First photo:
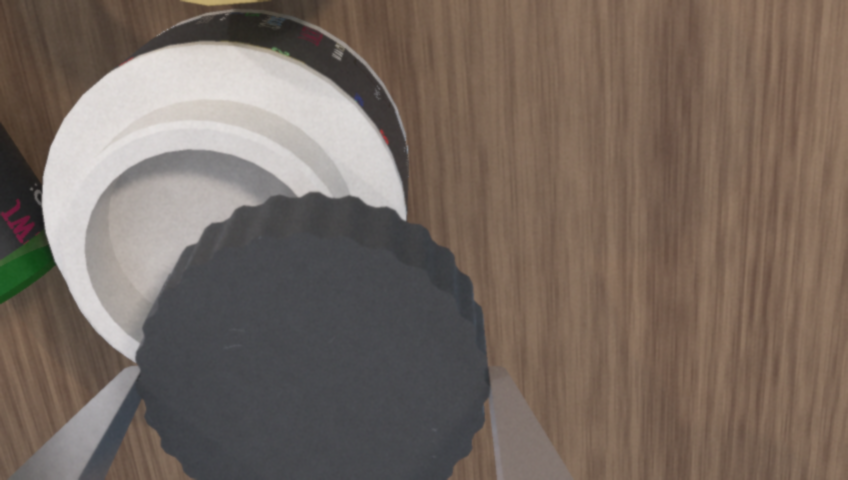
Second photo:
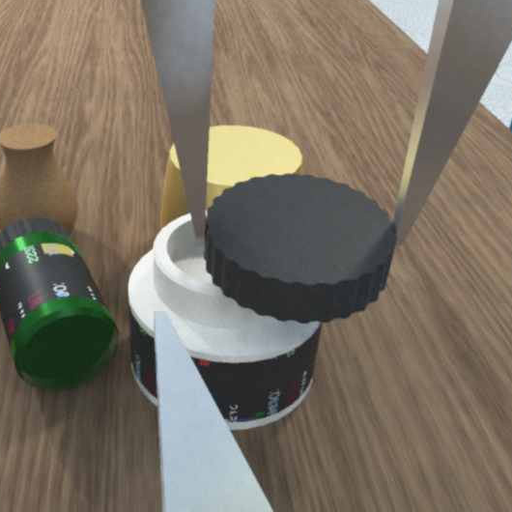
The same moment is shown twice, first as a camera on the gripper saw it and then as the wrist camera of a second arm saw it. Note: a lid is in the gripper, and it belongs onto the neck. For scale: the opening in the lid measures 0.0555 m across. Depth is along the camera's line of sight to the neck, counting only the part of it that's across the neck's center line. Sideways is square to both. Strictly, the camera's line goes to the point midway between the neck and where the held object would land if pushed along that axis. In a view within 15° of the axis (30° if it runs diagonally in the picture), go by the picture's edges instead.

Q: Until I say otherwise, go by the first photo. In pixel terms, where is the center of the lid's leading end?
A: (322, 340)

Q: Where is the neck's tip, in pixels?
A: (206, 263)

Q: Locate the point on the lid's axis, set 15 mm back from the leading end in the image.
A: (313, 388)

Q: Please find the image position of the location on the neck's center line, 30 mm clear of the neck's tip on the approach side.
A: (164, 346)

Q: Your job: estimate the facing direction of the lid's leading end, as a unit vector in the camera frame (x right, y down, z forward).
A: [0.01, -0.45, 0.89]

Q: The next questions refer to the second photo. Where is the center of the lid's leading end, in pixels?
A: (293, 259)

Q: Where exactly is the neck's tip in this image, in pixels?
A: (227, 247)

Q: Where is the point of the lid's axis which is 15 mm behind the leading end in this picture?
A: (298, 224)

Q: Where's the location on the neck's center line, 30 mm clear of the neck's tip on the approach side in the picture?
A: (232, 174)

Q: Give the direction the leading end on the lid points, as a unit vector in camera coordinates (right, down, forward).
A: [0.04, 0.81, 0.59]

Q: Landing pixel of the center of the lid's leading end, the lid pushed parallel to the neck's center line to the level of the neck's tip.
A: (292, 271)

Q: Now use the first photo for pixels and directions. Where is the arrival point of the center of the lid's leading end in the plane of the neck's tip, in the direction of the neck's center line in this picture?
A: (325, 327)

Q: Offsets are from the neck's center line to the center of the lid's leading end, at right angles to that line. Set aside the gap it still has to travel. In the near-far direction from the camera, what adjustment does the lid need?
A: Move it nearer the camera.

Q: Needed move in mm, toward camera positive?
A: 5 mm

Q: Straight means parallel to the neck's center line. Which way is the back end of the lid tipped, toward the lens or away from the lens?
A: Away from the lens
